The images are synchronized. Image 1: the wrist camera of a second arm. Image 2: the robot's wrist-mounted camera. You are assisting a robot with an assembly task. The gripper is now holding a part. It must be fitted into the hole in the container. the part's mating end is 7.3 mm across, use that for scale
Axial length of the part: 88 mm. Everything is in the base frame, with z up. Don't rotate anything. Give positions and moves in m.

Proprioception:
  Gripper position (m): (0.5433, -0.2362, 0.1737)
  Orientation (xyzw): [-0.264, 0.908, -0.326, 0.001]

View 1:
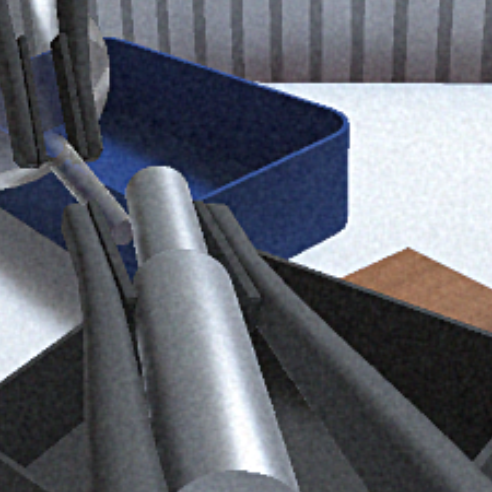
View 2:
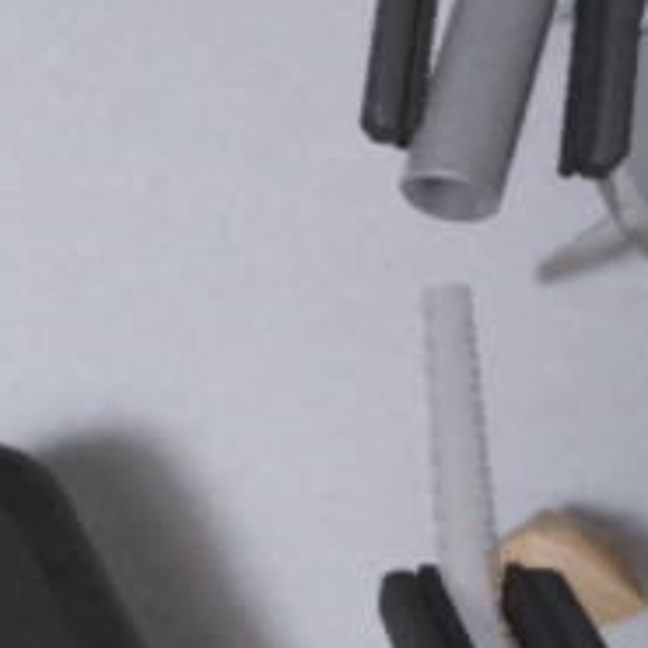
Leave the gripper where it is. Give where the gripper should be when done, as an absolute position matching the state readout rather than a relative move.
(0.5433, -0.2362, 0.1737)
